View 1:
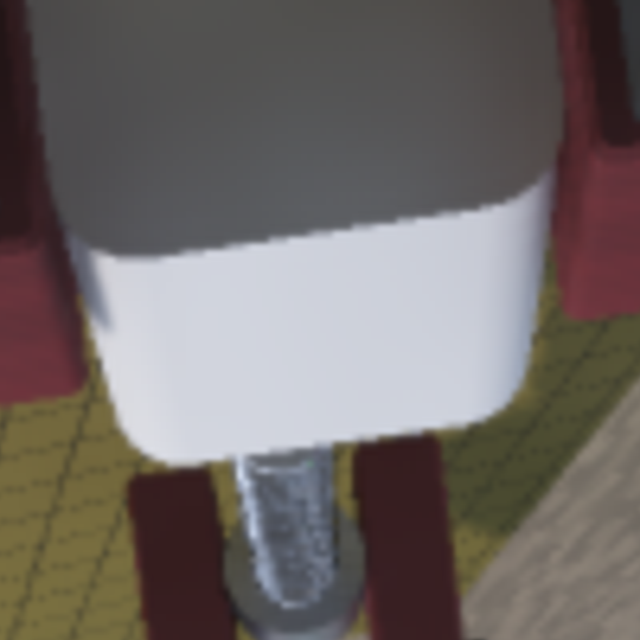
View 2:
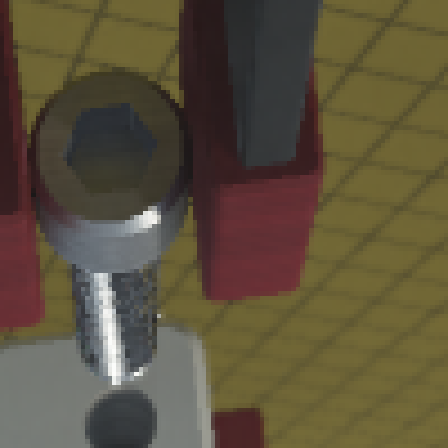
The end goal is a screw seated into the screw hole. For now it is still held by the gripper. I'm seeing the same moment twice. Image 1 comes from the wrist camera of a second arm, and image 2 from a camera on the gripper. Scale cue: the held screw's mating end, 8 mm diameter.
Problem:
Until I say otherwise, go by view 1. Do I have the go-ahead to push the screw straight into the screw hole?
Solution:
Yes. It's lined up and straight, so slide it straight in.
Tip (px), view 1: [278, 421]
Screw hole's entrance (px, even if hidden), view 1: [263, 268]
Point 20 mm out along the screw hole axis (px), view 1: [276, 392]
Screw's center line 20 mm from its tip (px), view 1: [289, 513]
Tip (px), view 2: [117, 343]
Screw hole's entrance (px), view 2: [120, 422]
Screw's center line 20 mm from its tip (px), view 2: [114, 260]
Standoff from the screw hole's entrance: 25.2 mm
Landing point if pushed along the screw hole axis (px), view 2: [121, 423]
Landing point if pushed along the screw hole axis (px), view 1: [261, 269]
